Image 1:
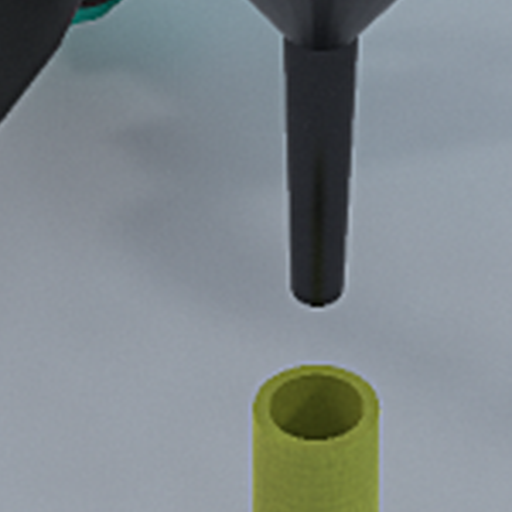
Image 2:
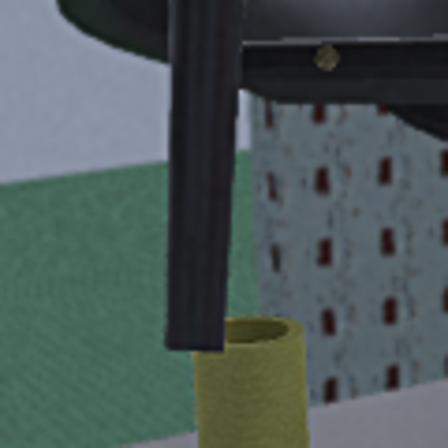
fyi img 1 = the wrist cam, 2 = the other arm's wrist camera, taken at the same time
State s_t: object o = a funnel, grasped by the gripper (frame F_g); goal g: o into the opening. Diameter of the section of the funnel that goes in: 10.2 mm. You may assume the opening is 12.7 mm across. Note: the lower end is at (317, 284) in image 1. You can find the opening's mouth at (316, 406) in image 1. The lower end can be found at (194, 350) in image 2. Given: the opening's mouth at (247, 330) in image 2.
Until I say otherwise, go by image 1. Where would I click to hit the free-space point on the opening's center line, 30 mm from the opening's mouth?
(317, 194)
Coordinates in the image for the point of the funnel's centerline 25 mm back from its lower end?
(319, 157)
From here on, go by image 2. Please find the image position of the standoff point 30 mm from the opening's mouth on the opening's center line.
(237, 131)
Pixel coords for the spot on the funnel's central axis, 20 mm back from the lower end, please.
(200, 204)
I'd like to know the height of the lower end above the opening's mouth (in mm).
4
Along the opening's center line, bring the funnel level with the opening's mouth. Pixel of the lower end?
(196, 375)
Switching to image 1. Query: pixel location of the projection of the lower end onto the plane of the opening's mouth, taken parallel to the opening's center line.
(317, 306)
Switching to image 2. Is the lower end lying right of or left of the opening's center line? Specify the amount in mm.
8 mm left
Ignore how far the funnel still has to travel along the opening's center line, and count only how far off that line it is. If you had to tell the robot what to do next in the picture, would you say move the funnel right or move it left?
I'd say move it right.
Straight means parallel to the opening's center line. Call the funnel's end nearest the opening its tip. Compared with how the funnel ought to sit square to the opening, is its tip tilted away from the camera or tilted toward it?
Toward it
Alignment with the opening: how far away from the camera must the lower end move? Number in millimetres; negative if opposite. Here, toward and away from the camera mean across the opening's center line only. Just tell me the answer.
20
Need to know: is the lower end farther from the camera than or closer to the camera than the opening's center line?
Closer
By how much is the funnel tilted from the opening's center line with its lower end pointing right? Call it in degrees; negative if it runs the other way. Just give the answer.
-5.2
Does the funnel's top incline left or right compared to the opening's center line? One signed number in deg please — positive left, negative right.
-5.2
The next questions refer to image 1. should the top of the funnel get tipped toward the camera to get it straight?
no
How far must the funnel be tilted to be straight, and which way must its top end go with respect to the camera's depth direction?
16.1 degrees, top end away from the camera
